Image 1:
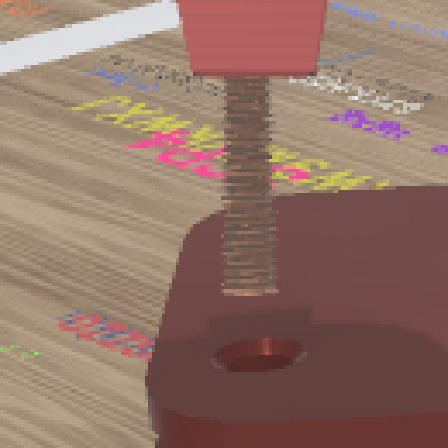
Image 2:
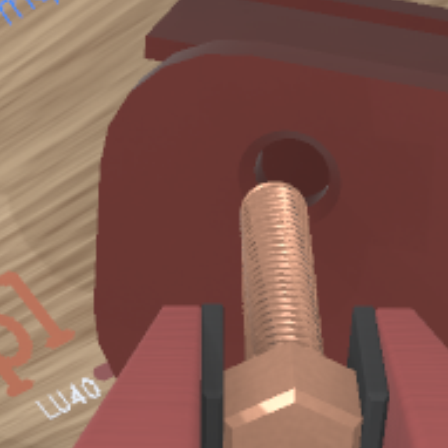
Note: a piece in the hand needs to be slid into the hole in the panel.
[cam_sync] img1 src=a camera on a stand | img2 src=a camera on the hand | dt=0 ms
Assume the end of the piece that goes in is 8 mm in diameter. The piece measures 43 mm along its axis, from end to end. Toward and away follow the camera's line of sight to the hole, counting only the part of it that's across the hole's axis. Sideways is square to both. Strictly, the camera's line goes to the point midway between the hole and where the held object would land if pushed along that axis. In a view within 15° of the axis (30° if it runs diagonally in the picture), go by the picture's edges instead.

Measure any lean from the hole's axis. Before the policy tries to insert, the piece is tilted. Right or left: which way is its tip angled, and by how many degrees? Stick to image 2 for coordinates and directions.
Left, 16 degrees
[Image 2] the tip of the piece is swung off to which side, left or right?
left
